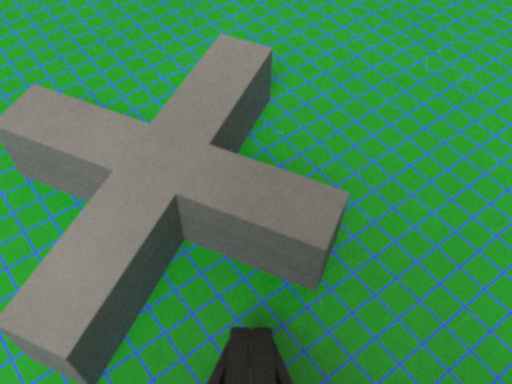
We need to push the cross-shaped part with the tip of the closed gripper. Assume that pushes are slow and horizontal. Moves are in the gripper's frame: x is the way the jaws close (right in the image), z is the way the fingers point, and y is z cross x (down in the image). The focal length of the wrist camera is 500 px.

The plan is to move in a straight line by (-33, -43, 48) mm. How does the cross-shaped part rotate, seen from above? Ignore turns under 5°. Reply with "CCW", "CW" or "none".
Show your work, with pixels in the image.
The push goes from (251, 339) to (158, 158).
In the image, it goes mostly up.
The center of mass is at (167, 182). Projected to the push's height, it's at (166, 176).
The push's line passes through the center of mass.
Pushing up, through the center of mass, slides it with almost no turn.
Answer: none

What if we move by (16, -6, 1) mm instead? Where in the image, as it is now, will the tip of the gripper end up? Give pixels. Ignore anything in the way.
(309, 318)
